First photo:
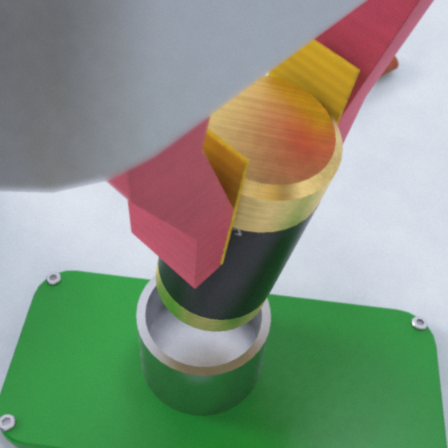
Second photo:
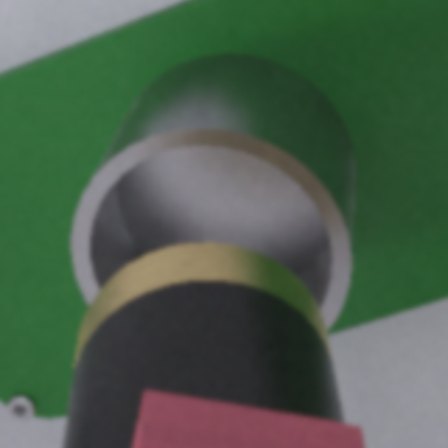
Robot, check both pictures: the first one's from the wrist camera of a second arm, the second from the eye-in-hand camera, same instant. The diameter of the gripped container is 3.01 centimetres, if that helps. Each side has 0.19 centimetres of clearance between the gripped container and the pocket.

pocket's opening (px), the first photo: [203, 312]
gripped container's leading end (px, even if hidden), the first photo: [211, 281]
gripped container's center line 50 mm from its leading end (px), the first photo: [250, 172]
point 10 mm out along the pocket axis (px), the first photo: [204, 294]
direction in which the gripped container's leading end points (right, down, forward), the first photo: [-0.16, 0.53, 0.84]
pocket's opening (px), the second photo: [209, 258]
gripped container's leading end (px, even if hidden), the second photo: [203, 341]
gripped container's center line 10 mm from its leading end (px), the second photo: [204, 395]
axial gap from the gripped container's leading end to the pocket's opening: 18.8 mm
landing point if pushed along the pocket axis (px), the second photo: [223, 261]
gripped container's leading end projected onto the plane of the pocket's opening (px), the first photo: [208, 316]
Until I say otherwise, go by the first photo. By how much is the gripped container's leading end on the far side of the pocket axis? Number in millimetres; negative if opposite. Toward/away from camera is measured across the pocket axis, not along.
-1.2
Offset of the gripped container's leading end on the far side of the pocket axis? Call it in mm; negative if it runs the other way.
-1.2
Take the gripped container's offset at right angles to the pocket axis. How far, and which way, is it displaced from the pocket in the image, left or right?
1.5 mm right
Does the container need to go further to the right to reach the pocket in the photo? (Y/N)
N
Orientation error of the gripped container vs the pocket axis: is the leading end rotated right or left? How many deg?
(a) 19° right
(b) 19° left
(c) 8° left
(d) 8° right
c
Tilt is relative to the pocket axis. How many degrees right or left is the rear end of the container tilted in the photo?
8° right.
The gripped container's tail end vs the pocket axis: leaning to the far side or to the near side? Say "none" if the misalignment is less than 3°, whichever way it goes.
near side
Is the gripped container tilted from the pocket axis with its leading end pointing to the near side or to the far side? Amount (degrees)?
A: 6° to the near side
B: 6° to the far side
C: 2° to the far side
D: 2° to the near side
B
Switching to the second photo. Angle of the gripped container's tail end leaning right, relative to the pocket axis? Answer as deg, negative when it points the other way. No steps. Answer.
10
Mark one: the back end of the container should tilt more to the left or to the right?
left
